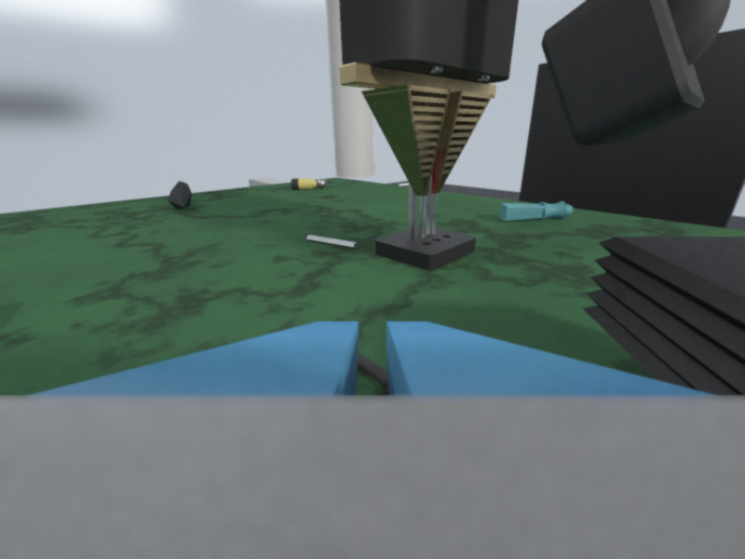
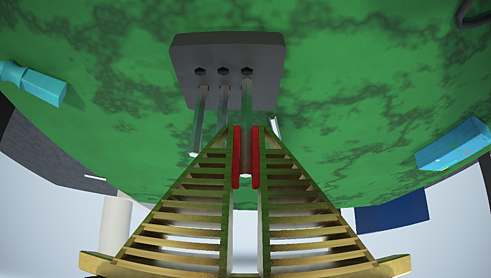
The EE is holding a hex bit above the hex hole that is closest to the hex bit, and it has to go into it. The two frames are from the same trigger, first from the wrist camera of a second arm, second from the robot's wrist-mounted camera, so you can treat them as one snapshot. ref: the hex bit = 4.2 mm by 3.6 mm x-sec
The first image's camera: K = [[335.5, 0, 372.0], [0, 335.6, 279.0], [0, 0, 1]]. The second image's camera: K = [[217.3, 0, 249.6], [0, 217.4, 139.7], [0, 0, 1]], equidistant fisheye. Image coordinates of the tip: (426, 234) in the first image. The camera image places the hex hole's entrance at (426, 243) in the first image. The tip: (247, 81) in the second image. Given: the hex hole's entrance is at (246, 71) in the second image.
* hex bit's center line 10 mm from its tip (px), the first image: (426, 214)
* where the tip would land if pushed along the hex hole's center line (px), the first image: (425, 243)
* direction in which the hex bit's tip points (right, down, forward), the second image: [0.00, -0.89, 0.45]
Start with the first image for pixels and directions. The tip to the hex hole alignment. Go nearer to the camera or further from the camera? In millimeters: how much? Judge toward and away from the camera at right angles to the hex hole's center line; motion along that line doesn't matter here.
0 mm
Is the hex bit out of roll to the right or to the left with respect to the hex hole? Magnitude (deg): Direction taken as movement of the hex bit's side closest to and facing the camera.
0.0°
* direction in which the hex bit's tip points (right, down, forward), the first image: [0.03, 0.92, 0.38]
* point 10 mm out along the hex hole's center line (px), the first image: (426, 224)
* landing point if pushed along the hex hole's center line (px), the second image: (247, 71)
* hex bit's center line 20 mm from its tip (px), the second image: (246, 129)
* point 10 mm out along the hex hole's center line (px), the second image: (246, 91)
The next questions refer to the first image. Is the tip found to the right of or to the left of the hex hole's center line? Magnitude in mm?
0 mm
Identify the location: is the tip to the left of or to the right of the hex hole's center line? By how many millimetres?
0 mm
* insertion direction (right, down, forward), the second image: [0.00, -0.89, 0.46]
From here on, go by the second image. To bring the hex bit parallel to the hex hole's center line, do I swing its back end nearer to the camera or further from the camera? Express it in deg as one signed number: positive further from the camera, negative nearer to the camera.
-0.7
